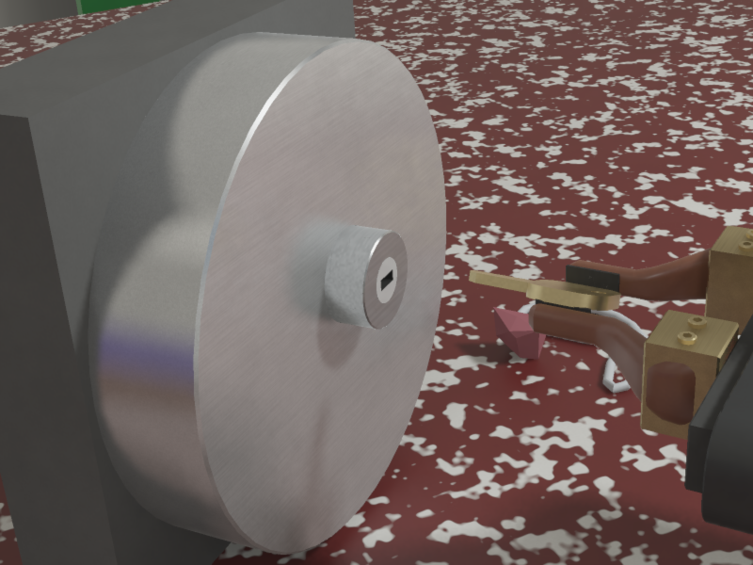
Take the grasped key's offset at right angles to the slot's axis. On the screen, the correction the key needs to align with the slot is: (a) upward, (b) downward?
(b) downward
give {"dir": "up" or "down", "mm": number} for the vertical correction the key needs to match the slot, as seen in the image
{"dir": "down", "mm": 5}
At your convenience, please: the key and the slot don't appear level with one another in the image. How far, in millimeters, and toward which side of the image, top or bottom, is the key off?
Toward the top, 5 mm
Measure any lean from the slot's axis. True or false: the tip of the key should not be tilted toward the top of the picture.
True
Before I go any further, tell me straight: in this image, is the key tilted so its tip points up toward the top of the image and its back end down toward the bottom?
Yes
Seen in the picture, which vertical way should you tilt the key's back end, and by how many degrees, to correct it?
Up, 2°
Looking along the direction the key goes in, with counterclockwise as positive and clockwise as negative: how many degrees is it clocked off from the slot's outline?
-22°
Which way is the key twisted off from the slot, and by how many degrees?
Clockwise, 22°
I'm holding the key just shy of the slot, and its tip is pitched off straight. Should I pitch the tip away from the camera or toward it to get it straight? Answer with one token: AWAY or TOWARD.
TOWARD
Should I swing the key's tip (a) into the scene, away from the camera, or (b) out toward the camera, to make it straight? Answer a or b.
b
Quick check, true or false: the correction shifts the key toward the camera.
False
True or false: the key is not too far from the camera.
True
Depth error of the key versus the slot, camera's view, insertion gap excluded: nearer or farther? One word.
nearer
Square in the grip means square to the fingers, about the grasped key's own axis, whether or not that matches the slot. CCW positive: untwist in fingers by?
+22°
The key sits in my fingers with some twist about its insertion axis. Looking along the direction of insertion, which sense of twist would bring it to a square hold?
Counterclockwise
